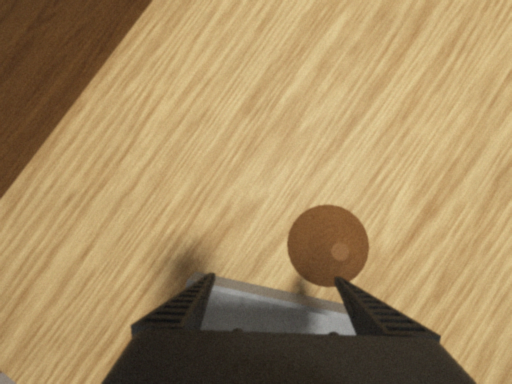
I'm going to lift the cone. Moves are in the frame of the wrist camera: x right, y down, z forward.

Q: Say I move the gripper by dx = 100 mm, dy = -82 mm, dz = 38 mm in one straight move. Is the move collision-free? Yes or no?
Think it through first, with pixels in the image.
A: Path of the gripper's tip: (274, 278) to (396, 157)
Height above the table: 63 mm to 30 mm
Nothing is in the way.
Answer: Yes
